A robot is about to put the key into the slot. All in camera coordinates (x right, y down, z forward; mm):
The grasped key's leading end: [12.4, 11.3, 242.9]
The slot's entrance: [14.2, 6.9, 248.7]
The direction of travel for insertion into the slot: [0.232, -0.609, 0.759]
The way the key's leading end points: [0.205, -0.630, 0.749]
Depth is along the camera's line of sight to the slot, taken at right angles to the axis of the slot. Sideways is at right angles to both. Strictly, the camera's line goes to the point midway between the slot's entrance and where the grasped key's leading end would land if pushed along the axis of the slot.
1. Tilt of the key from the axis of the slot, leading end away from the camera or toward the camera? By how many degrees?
toward, 1.0°
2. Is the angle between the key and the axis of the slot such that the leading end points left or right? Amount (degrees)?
left, 1.8°
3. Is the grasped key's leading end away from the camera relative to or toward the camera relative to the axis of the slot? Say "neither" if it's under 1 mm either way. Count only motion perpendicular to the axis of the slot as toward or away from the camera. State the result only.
neither
